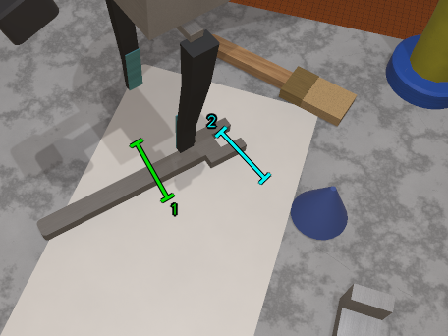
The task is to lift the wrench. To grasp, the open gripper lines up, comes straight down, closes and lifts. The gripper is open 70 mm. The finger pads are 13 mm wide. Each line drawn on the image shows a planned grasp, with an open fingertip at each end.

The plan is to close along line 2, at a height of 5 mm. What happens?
A finger hits the wrench on the way in.
